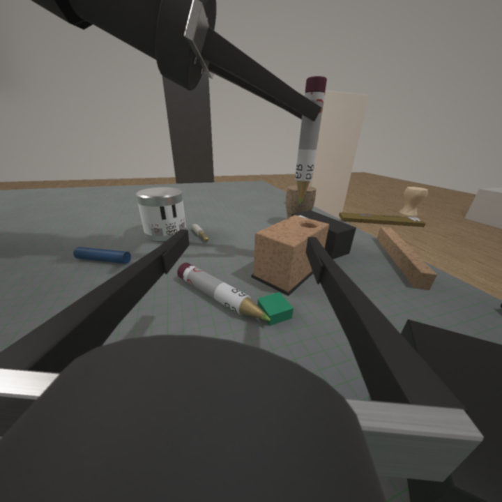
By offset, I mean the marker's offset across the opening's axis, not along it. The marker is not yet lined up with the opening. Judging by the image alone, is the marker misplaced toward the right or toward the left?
Toward the left
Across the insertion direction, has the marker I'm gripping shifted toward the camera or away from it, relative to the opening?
It has shifted away from the camera.
